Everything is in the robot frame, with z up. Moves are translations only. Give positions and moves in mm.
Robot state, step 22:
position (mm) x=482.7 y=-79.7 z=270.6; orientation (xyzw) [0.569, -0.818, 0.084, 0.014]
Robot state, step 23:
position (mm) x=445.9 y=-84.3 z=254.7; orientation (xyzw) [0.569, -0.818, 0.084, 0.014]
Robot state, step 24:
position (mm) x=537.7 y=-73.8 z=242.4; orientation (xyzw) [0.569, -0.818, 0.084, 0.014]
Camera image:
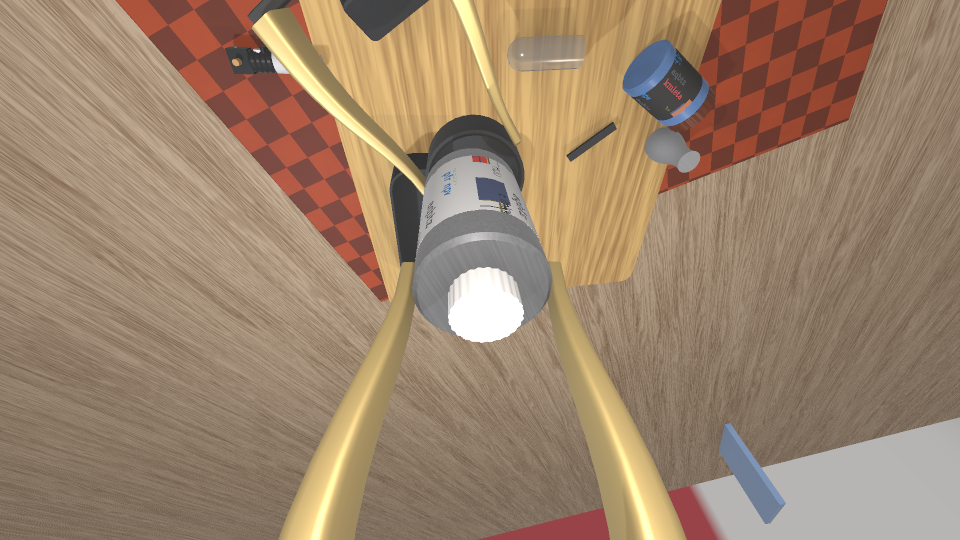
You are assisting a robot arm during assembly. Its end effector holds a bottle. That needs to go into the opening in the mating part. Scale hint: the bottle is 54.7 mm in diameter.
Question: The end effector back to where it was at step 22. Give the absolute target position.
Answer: x=482.7 y=-79.7 z=270.6
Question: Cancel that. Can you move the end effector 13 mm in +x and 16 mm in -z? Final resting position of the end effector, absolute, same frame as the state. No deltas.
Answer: x=550.7 y=-73.8 z=226.4
